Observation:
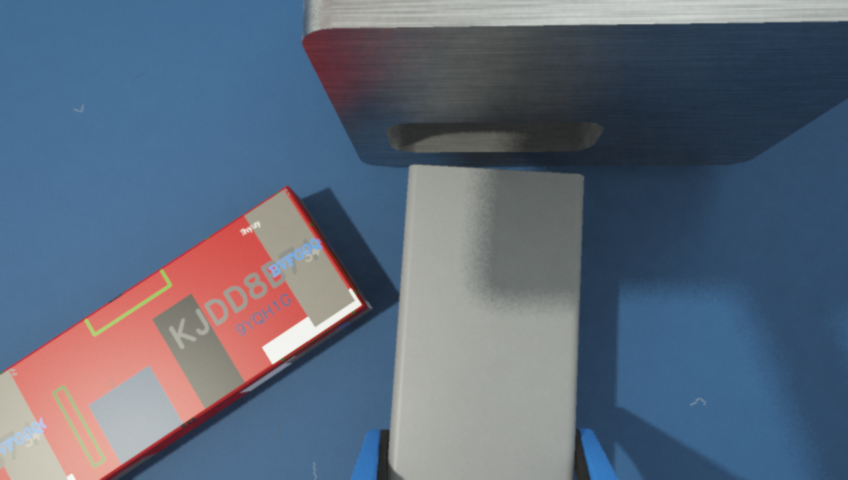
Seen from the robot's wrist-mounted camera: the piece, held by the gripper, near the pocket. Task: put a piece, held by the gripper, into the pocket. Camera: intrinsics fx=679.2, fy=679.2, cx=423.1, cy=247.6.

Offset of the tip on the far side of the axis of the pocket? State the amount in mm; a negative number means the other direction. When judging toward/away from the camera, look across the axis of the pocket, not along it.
6.8
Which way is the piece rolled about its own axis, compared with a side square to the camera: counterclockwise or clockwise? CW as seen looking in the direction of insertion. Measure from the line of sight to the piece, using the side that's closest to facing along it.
Clockwise
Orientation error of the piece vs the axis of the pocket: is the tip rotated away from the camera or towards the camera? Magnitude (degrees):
0°
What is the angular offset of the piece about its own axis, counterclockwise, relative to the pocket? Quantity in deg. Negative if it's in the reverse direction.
-1
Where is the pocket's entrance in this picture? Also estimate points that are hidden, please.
(492,138)
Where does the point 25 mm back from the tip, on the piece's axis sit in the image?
(488,289)
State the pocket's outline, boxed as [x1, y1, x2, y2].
[383, 121, 609, 152]
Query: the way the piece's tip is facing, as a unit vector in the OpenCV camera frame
[0.07, -0.99, 0.15]
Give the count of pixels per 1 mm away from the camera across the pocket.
1.4
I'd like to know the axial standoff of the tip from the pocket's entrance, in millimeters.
6.7
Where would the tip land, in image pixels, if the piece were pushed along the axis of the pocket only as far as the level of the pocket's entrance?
(494,147)
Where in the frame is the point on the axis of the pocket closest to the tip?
(492,168)
